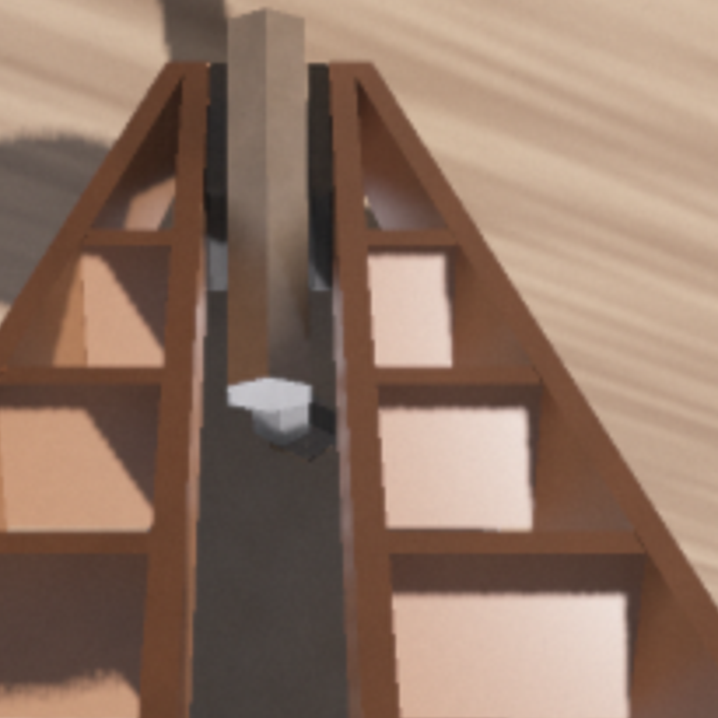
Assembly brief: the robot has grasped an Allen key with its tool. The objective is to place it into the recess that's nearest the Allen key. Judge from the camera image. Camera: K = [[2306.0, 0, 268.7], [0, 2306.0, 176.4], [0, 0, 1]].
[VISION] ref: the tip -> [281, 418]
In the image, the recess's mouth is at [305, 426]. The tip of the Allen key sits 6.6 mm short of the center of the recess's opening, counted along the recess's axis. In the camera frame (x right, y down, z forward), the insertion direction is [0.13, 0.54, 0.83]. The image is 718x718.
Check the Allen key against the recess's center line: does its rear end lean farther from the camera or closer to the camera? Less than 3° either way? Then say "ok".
Closer
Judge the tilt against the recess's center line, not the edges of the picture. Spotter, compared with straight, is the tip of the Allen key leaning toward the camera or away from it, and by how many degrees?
Away from the camera, 8°
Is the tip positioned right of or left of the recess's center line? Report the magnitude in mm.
Left, 1.9 mm
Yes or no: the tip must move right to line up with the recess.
Yes
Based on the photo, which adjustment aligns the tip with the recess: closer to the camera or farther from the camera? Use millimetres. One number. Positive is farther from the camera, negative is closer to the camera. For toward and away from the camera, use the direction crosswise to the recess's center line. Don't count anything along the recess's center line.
2.1
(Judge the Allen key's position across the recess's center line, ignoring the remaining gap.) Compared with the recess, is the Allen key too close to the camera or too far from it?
Too close
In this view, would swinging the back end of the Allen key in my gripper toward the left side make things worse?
No
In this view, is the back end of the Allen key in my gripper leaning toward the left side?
No
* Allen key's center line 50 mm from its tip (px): [270, 161]
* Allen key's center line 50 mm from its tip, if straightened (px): [193, 94]
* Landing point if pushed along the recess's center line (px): [290, 451]
